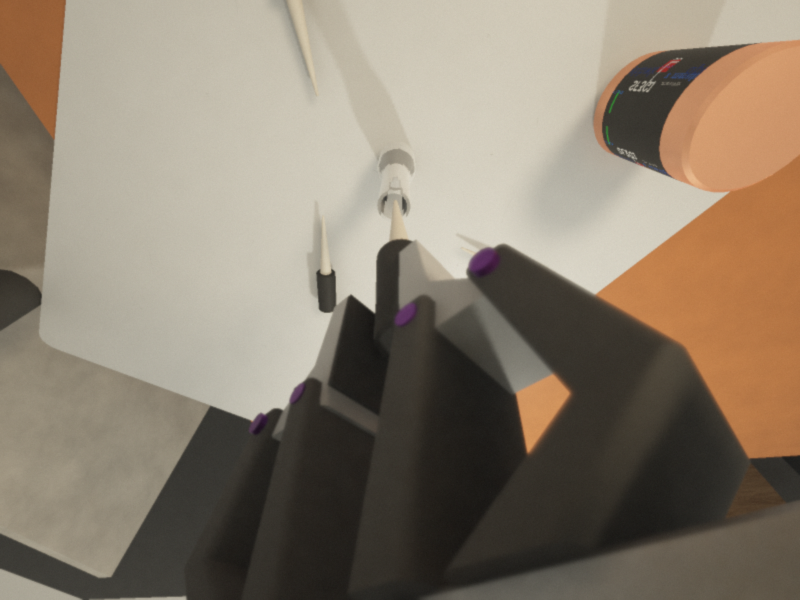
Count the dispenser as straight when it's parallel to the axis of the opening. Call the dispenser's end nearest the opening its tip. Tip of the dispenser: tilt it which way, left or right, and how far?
3.4° to the right
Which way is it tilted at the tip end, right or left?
left
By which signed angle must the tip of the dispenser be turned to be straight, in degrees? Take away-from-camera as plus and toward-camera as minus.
+2.8°
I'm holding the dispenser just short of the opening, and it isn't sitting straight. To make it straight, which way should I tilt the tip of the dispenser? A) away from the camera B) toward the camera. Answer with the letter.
A
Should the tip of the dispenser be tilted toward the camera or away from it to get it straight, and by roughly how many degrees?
Away from the camera, 2.8°
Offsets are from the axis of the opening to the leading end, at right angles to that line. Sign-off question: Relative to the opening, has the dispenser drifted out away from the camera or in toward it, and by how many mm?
In toward the camera, 2.9 mm
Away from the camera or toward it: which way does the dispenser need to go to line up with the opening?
away
